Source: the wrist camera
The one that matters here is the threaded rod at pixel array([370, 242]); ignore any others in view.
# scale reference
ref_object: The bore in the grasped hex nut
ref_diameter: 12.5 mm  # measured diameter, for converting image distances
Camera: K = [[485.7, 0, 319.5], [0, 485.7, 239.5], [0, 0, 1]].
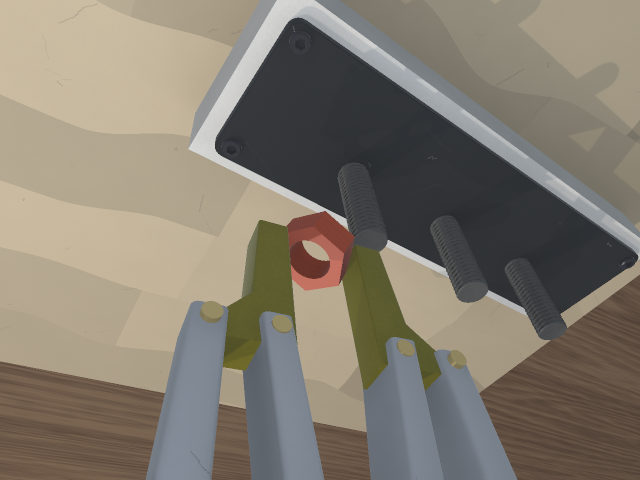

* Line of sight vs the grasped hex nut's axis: 36 deg
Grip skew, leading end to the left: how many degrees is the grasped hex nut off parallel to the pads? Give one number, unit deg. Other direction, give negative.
-28
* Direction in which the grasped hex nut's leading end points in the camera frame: [0.34, -0.48, 0.81]
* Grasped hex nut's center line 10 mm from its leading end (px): [309, 259]
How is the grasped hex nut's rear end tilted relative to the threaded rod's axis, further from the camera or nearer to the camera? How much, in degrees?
Nearer, 17 deg
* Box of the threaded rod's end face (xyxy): [352, 229, 387, 255]
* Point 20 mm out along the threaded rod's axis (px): [382, 289]
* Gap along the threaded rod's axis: 6.2 mm
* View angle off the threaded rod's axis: 44 deg
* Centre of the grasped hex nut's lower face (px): [321, 242]
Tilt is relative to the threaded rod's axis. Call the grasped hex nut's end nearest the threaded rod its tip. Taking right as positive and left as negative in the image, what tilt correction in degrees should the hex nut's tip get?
-23°
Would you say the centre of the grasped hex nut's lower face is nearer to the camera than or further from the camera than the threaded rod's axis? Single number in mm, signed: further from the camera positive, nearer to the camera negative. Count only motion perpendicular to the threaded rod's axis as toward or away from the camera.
-10.0
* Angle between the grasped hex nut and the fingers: 28 deg
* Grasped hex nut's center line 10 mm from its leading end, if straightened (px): [324, 266]
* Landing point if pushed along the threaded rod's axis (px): [319, 229]
